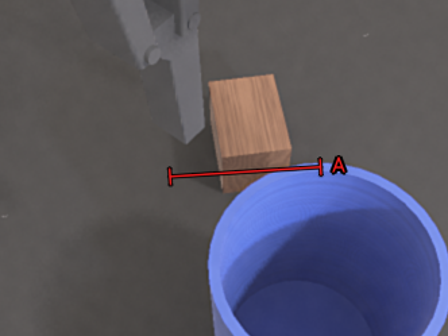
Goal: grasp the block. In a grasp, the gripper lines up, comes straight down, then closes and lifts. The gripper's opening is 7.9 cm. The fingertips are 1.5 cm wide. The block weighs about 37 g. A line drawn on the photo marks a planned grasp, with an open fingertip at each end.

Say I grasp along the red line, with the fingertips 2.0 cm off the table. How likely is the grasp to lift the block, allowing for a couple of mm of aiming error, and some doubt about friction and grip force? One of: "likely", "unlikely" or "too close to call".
likely
